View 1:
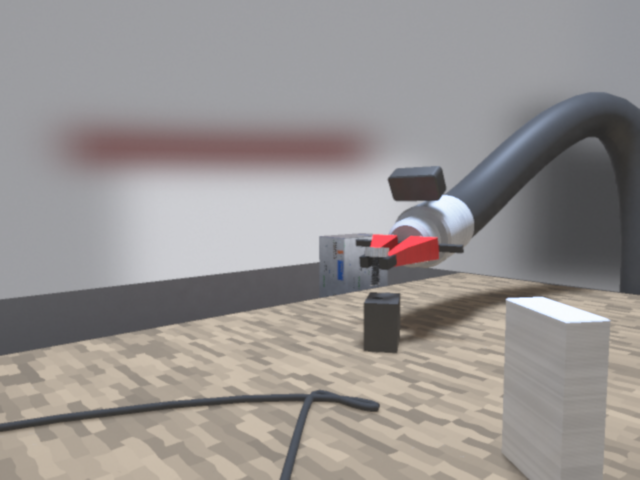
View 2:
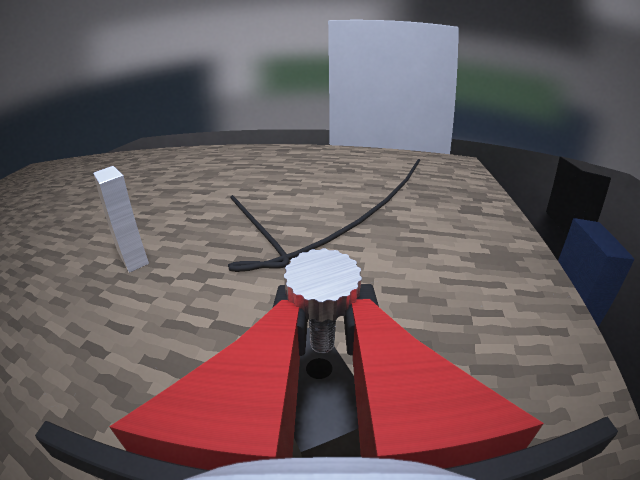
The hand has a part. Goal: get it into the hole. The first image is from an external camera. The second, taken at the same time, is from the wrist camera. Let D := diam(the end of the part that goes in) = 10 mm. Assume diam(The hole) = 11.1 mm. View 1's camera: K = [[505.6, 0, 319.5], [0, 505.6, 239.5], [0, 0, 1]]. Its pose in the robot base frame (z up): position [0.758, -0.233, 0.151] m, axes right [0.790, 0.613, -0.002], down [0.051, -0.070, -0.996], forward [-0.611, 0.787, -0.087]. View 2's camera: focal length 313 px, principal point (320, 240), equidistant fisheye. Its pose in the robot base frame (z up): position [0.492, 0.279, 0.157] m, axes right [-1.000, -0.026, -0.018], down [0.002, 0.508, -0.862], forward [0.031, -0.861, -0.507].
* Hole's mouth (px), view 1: (377, 298)
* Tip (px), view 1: (375, 285)
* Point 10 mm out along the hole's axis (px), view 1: (377, 288)
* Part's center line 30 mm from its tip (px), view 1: (376, 255)
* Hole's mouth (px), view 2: (319, 368)
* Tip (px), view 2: (322, 343)
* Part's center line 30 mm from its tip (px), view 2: (322, 291)
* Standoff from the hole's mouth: 13 mm
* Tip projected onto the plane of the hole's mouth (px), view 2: (322, 363)
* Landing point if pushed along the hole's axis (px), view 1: (375, 298)
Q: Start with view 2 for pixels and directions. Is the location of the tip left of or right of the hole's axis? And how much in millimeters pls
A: Right, 1 mm
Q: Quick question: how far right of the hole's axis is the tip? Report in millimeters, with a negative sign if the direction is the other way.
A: 1
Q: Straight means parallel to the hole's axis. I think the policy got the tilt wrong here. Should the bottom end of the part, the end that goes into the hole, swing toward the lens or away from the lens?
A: toward
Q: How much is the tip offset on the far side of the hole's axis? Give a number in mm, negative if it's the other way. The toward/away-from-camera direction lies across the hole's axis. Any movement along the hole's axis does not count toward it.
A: 3
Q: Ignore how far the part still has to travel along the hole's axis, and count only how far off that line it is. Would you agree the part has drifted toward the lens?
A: No
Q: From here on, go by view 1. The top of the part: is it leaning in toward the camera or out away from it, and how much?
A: Out away from the camera, 6 degrees
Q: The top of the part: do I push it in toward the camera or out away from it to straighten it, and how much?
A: In toward the camera, 6 degrees
